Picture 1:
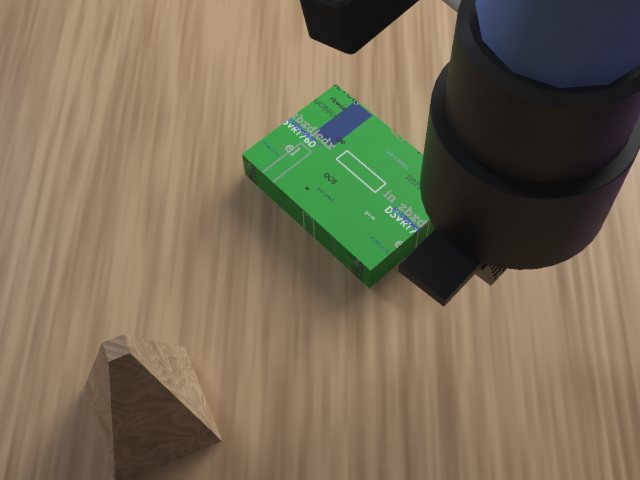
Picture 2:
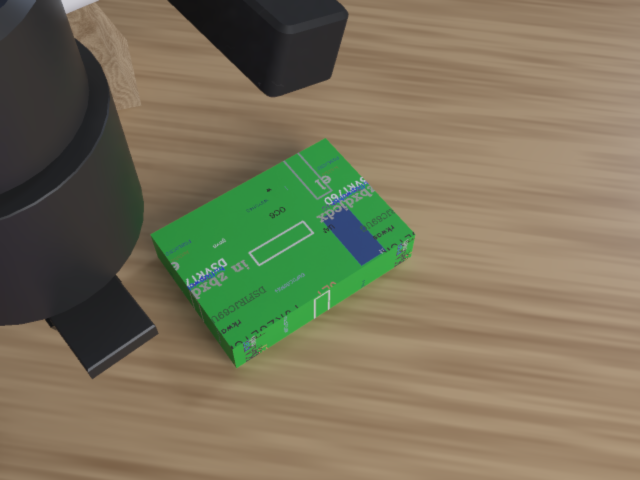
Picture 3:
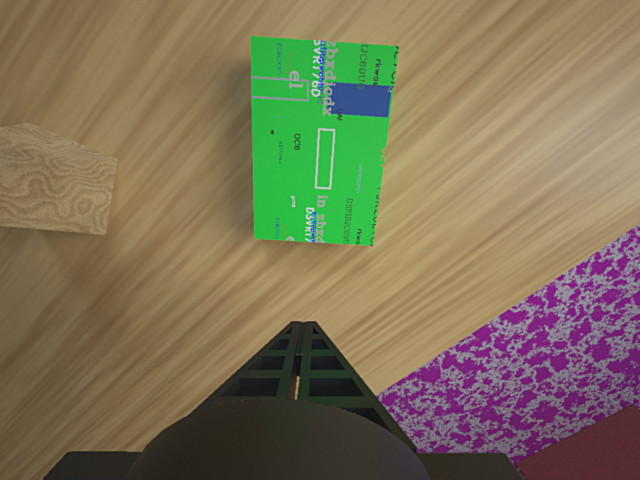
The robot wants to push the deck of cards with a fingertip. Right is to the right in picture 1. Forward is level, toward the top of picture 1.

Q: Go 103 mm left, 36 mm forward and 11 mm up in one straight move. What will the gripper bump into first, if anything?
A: Nothing
